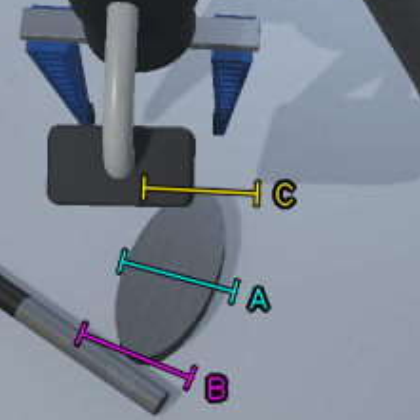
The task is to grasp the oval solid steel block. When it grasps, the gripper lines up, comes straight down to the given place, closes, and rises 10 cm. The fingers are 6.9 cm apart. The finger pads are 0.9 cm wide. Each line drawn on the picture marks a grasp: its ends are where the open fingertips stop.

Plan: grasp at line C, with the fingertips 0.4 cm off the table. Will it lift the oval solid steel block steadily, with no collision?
No
